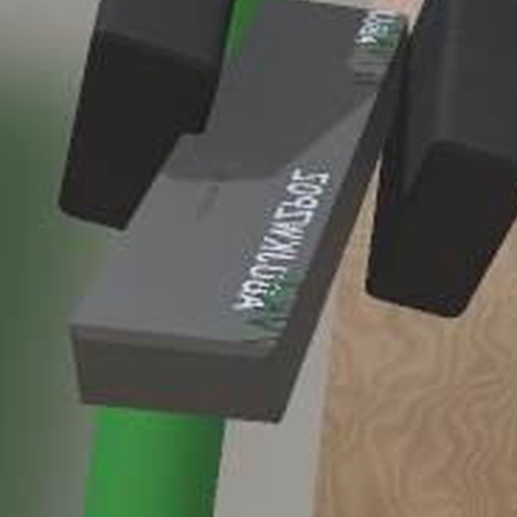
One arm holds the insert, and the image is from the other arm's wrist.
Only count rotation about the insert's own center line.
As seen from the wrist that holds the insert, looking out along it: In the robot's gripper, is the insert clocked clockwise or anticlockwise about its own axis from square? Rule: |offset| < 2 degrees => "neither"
Clockwise
